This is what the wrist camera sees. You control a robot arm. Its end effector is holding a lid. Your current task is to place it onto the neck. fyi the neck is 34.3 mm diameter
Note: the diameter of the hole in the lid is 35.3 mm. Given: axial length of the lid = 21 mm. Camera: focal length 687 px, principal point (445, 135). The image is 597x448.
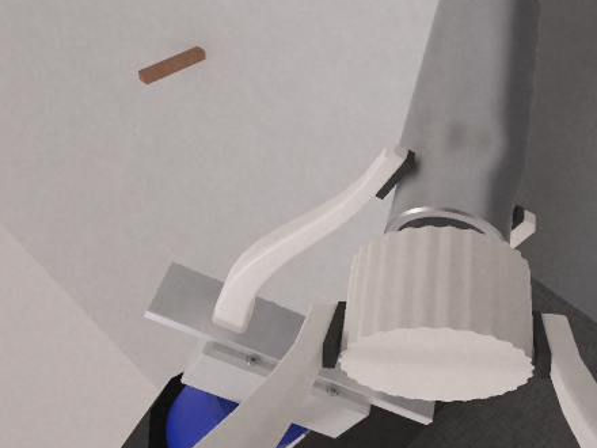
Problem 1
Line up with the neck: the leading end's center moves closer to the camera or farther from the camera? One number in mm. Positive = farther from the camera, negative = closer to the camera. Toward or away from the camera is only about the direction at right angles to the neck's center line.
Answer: 25.9

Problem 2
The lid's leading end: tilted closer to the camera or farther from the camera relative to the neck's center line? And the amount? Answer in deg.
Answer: closer, 3°

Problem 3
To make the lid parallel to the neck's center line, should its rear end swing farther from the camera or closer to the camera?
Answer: closer

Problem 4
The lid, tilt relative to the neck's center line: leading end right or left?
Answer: left
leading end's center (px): (440, 273)
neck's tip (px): (445, 248)
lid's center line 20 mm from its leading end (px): (436, 362)
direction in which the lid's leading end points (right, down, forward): [0.04, -0.77, 0.64]

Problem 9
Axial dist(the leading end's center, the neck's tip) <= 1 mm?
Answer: no
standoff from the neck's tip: 23.9 mm
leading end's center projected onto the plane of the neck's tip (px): (456, 189)
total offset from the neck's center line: 25.9 mm
